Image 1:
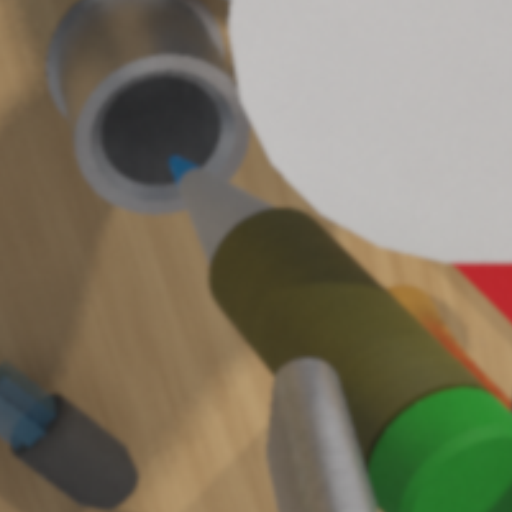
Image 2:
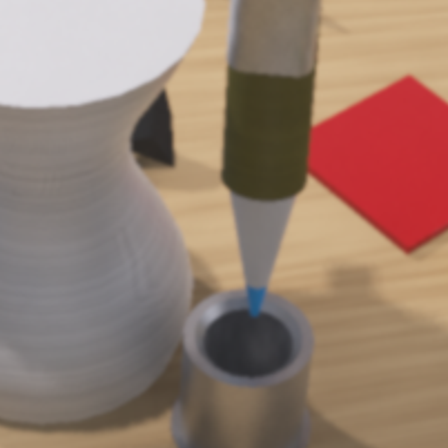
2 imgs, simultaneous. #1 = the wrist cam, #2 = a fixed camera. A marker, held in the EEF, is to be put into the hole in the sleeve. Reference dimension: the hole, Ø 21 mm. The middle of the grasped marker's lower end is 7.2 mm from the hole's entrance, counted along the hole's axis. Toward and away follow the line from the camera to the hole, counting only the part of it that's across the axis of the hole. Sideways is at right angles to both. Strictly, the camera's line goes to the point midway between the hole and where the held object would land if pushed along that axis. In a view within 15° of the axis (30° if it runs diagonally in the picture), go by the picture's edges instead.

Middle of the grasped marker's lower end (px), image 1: (174, 160)
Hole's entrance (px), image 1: (163, 137)
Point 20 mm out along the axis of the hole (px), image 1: (183, 192)
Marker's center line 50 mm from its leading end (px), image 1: (312, 314)
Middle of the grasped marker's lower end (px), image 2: (254, 313)
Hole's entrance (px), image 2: (248, 336)
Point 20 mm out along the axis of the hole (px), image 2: (254, 277)
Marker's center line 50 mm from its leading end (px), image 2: (267, 123)
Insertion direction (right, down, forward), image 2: [-0.07, 0.73, 0.68]
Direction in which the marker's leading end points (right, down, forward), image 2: [-0.06, 0.85, 0.52]
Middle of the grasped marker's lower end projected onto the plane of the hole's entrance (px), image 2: (252, 334)
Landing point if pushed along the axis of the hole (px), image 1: (167, 141)

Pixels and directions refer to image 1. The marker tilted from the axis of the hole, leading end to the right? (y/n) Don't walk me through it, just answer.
No

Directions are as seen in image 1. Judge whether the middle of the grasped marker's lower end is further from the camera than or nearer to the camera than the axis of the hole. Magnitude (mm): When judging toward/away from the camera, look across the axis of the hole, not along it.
Further, 1.1 mm

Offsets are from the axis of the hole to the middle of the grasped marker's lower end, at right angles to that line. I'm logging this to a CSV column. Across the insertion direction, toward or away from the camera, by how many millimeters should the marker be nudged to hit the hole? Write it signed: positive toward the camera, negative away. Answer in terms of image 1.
1.1

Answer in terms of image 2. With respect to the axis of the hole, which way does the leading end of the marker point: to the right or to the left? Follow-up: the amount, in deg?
Right, 1.1°
